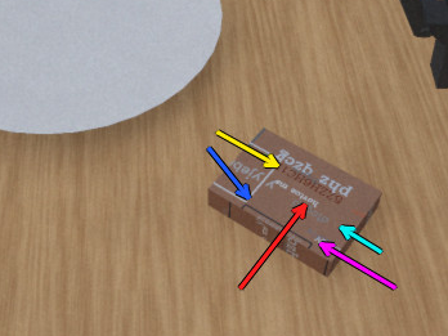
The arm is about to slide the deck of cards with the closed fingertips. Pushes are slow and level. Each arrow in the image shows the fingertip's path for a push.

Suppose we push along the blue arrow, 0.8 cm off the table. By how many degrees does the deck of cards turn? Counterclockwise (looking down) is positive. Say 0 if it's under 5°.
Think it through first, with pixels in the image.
The push goes from (209, 148) to (248, 197).
In the image, it goes mostly down.
The center of mass is at (293, 198).
The push's line passes left of the center of mass.
Pushing down, left of the center of mass, turns it counterclockwise.
Answer: 20
